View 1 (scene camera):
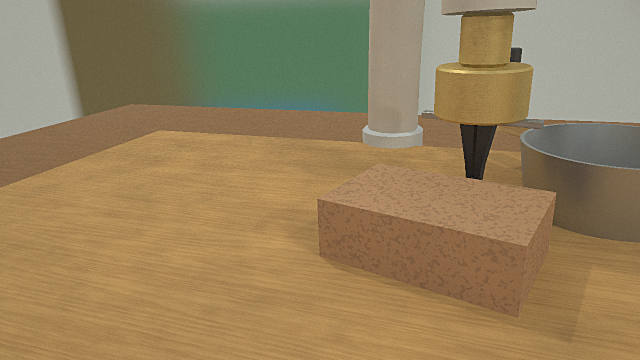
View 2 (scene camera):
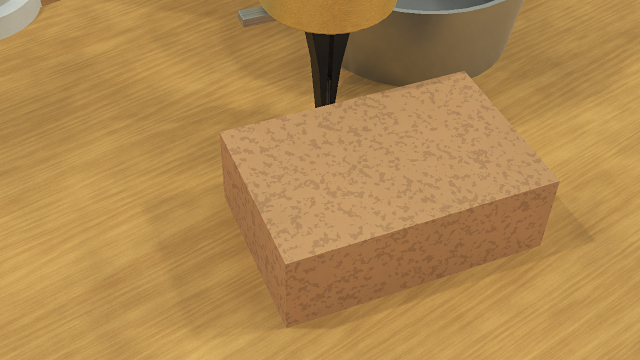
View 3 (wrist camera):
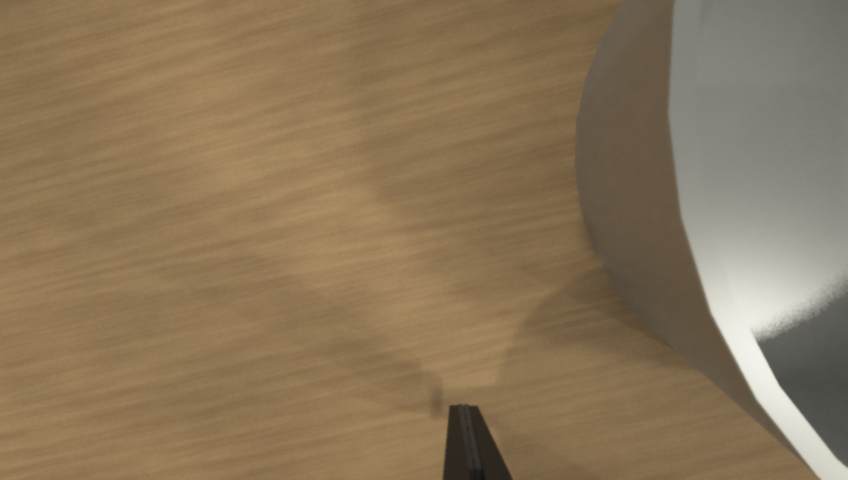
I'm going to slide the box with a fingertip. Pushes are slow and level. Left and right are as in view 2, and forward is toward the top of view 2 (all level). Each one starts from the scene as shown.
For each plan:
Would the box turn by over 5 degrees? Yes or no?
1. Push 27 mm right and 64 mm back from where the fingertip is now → No
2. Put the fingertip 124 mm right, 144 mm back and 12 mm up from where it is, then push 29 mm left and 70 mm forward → Yes
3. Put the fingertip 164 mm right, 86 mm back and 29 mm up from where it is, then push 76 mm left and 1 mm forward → No
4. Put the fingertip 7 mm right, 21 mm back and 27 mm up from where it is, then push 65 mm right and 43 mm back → Yes
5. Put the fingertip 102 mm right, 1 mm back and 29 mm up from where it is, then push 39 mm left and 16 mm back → Yes
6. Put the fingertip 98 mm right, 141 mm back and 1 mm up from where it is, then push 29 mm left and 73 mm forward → Yes
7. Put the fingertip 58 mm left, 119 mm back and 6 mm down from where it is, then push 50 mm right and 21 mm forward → No
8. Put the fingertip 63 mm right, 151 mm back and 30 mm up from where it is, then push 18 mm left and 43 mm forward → No
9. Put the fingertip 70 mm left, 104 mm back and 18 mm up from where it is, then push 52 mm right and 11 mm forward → No
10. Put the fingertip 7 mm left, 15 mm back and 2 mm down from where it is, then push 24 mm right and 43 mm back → No
